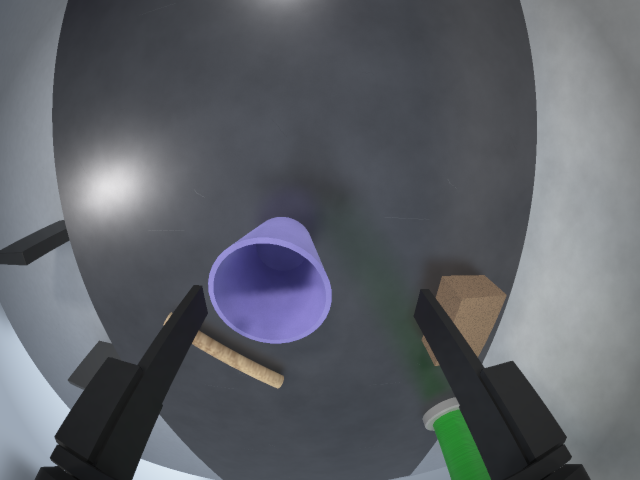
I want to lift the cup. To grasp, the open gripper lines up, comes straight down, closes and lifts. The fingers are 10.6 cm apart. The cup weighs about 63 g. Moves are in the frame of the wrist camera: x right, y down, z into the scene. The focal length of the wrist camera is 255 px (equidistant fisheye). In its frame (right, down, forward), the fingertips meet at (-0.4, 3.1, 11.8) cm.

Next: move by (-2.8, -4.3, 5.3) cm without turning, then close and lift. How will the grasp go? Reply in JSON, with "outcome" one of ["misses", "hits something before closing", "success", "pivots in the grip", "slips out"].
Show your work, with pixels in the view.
Open fingertips: (201, 221) and (350, 223)
Their height above the table: 5.3 cm
Way in: clear.
The fingers overlap it by 3.4 cm from their tips.
They meet a corner or a slope.
That's too steep for friction to hold.
Answer: {"outcome": "slips out"}
